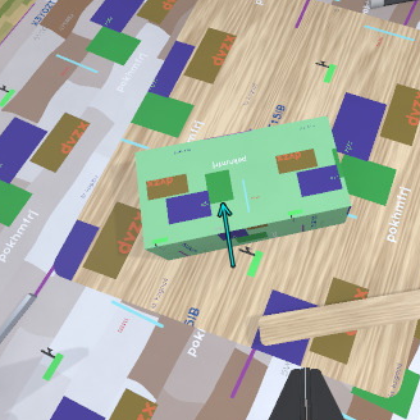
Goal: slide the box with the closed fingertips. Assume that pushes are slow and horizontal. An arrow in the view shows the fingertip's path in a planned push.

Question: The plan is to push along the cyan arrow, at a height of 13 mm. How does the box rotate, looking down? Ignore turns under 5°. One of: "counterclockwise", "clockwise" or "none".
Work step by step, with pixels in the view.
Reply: The push goes from [233, 266] to [223, 204].
In the view, it goes mostly up.
The center of mass is at [246, 189]. Projected to the push's height, it's at [248, 194].
The push's line passes left of the center of mass.
Pushing up, left of the center of mass, turns it clockwise.
Answer: clockwise
